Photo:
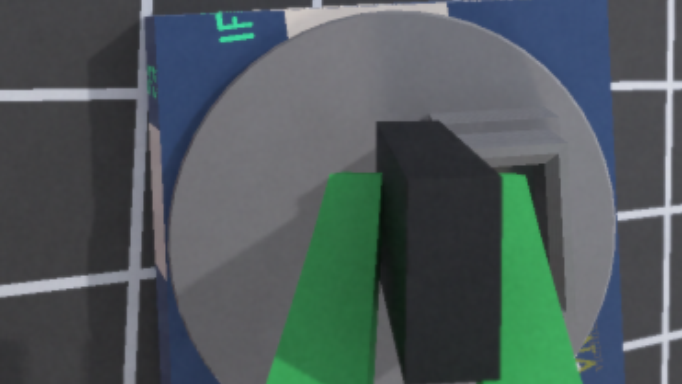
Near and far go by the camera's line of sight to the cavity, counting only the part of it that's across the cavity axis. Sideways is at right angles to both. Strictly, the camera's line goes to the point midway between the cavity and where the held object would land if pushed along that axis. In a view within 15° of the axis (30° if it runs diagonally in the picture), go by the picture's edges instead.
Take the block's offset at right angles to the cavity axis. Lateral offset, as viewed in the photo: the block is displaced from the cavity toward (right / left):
Left

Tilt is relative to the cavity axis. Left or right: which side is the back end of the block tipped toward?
Right

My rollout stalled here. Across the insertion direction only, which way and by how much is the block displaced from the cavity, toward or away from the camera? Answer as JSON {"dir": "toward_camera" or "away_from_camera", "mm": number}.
{"dir": "toward_camera", "mm": 16}

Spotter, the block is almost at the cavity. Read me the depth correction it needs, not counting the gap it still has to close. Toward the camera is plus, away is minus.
-16 mm

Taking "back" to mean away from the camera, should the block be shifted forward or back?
back

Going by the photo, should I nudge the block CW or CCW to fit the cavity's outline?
Nudge it 4° CCW.

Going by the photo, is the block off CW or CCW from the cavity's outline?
It's off 4° CW.
